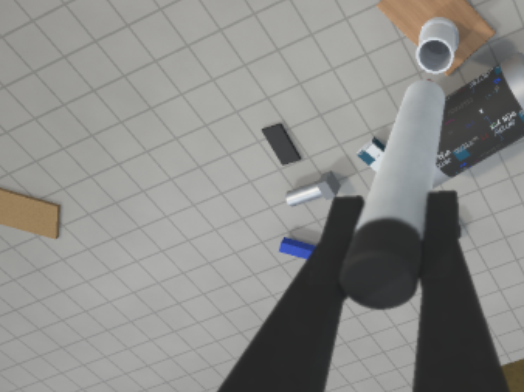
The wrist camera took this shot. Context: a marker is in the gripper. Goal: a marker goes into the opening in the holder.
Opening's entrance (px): (434,55)
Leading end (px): (429,80)
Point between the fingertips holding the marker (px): (396,201)
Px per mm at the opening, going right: 1.7
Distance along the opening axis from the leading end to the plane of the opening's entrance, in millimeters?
Hard to tell from this far: roughly 42 to 71 mm. A closer look would settle it.
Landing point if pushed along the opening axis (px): (437,50)
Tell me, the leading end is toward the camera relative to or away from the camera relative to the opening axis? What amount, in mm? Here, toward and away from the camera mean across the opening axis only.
Toward, 3.4 mm
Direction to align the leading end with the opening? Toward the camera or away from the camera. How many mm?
Away, 3.4 mm
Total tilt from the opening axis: 0°
